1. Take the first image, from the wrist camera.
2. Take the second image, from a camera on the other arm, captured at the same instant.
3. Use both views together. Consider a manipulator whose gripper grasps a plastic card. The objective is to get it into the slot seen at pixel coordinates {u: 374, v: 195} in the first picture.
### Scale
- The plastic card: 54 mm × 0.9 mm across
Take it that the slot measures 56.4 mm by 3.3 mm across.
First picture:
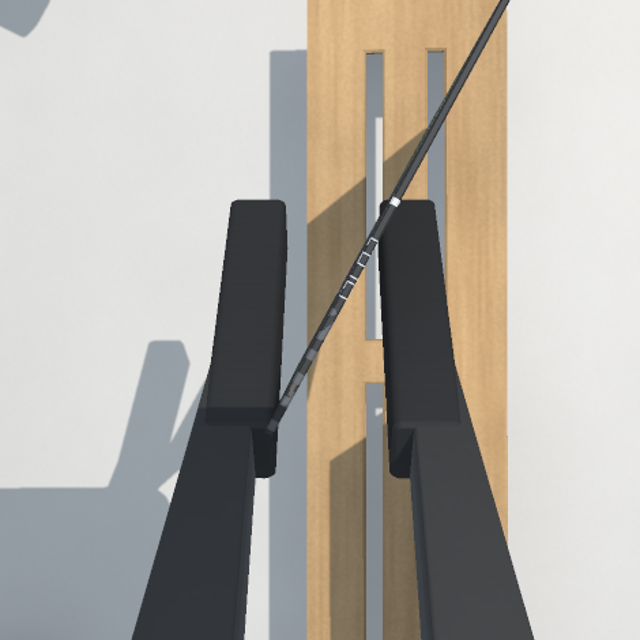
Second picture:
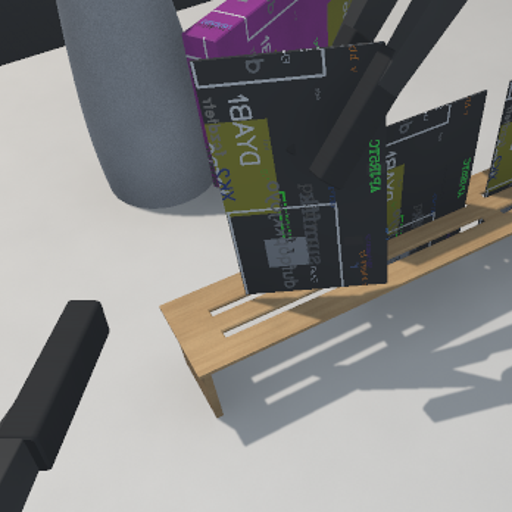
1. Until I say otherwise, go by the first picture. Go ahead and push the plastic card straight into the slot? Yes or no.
No. Tilt the plastic card's upper end 6 deg left, pivoting on its tip. Twist it 29 deg counterclockwise, as seen from its upper end. Shift the plastic card 1.5 mm right and 10.3 mm up in the image. Then guide it straight in.
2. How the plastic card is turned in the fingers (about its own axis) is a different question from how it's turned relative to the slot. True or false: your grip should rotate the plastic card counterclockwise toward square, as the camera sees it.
True
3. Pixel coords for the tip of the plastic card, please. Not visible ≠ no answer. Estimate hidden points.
(364, 247)
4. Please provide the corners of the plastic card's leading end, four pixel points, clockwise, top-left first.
(426, 129), (430, 131), (303, 365), (298, 363)
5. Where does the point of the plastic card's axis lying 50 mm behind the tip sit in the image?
(376, 229)
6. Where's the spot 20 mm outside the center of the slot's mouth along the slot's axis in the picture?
(366, 184)
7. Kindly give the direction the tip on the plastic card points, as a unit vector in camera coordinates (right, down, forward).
[0.01, 0.01, 1.00]
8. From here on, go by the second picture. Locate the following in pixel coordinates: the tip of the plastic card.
(316, 288)
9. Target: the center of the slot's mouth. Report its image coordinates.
(291, 303)
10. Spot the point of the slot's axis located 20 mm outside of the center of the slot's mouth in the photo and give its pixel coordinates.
(287, 265)
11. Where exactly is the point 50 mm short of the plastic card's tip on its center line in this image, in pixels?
(301, 169)
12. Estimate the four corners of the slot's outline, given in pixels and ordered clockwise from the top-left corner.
(222, 330), (352, 273), (356, 278), (225, 336)
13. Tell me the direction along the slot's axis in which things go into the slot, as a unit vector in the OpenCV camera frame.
[0.03, 0.61, 0.80]
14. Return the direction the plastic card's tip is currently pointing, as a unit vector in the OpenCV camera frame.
[0.08, 0.68, 0.73]
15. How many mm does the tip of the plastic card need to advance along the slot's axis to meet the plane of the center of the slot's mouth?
3.9 mm
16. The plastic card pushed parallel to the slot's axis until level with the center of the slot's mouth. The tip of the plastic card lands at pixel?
(316, 295)
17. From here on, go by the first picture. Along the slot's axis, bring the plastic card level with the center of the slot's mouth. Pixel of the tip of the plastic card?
(366, 248)
